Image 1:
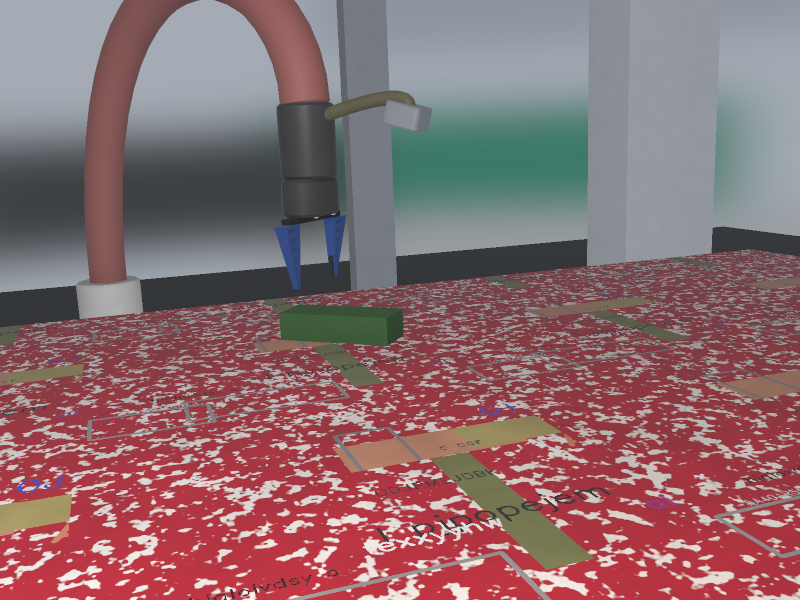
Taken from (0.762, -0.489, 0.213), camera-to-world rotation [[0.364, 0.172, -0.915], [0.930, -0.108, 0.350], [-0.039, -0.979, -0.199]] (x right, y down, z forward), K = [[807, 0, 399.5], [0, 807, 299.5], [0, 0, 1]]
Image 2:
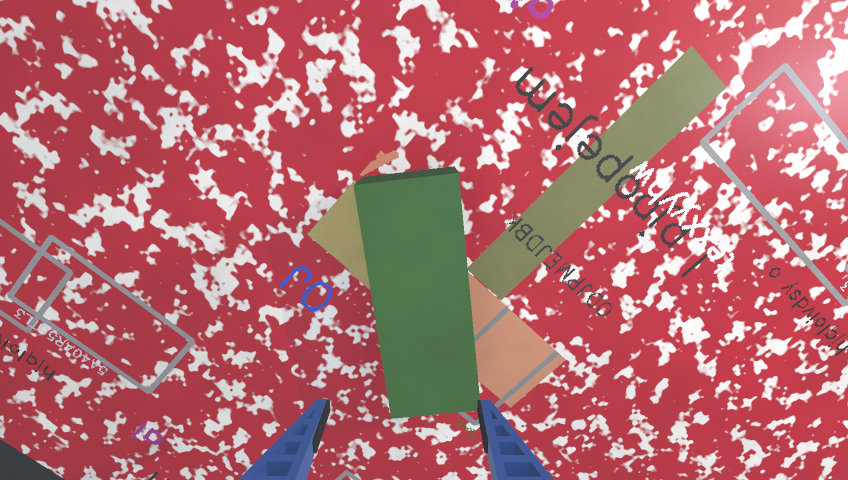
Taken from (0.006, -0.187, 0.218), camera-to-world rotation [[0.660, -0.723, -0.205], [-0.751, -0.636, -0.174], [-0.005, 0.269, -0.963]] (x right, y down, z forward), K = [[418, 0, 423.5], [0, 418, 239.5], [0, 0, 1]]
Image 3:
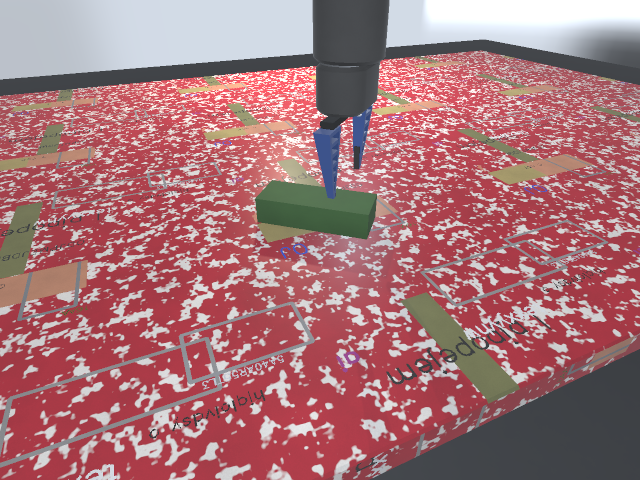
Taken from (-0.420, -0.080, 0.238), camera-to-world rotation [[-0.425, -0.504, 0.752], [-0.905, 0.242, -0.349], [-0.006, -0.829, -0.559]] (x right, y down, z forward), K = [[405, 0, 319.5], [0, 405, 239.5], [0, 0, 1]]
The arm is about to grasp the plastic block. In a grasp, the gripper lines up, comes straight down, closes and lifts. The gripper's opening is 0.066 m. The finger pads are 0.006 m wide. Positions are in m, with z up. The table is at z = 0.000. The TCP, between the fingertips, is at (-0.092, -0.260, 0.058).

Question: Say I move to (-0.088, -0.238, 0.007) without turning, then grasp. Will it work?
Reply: No
